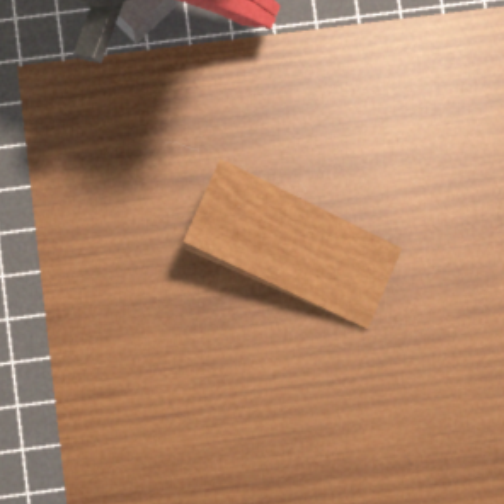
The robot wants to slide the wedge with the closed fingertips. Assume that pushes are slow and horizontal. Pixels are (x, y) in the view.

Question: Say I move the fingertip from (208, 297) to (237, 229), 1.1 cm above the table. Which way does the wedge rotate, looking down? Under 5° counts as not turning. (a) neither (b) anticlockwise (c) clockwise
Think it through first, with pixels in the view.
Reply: In the view, it goes mostly up.
The center of mass is at (268, 235).
The push's line passes left of the center of mass.
Pushing up, left of the center of mass, turns it clockwise.
Answer: c
